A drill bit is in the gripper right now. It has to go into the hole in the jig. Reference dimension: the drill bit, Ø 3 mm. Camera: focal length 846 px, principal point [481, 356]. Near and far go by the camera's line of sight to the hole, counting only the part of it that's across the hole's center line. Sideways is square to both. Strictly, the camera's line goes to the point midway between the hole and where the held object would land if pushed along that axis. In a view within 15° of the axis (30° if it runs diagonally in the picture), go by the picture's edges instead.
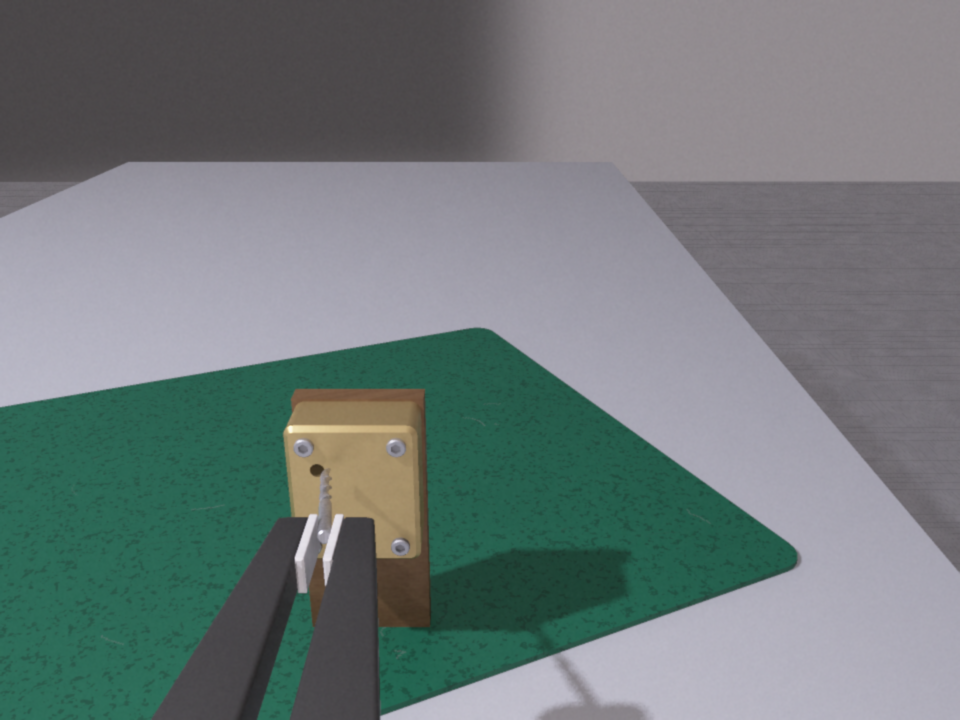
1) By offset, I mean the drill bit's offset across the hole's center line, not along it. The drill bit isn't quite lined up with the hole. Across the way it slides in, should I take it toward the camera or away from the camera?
away

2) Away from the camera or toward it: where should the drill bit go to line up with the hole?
Away from it

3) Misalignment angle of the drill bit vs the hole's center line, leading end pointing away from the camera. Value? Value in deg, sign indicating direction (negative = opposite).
+16

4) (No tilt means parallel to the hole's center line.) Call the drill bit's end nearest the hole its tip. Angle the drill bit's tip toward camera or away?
toward

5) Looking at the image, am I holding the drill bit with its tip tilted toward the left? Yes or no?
Yes
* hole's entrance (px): [317, 470]
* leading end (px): [326, 472]
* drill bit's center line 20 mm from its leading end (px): [325, 496]
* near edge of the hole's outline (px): [319, 464]
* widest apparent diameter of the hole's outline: 15 px
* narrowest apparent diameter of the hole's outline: 13 px
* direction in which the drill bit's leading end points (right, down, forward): [-0.17, -0.15, 0.97]
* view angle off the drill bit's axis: 17°
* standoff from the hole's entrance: 3.3 mm
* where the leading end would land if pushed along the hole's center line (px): [328, 466]
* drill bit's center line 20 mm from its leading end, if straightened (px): [312, 514]
